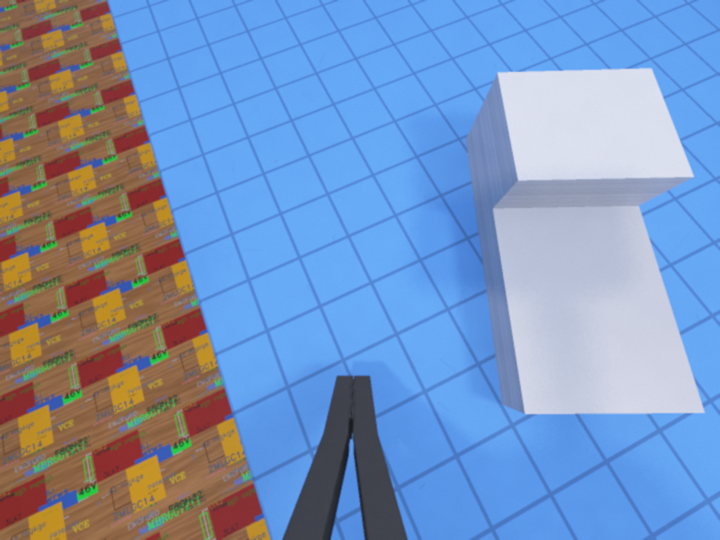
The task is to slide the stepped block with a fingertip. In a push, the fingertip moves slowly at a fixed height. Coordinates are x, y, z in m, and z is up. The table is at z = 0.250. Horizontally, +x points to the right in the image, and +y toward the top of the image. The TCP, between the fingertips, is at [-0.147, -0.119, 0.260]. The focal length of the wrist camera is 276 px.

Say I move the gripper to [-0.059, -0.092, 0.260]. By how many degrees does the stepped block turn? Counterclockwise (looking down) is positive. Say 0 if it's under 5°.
26

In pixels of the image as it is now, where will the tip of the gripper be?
[579, 313]

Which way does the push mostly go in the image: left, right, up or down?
right
